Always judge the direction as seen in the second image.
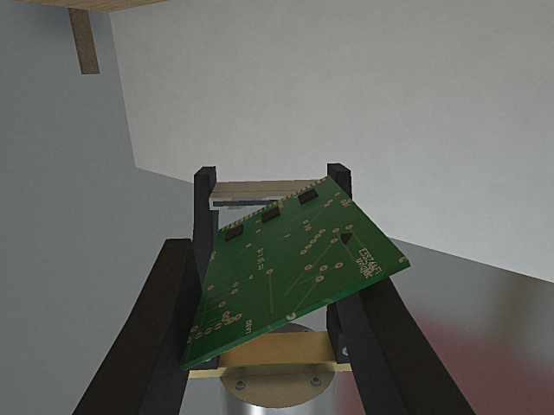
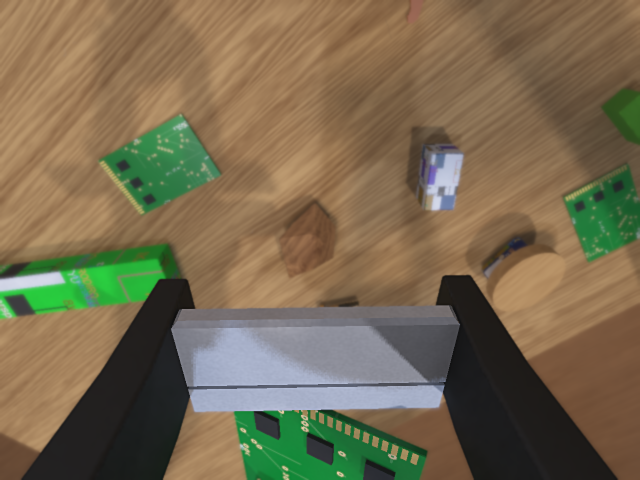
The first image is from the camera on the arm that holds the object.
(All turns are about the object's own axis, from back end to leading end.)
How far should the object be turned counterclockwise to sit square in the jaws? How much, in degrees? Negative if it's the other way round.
+25.8

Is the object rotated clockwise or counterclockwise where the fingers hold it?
Clockwise
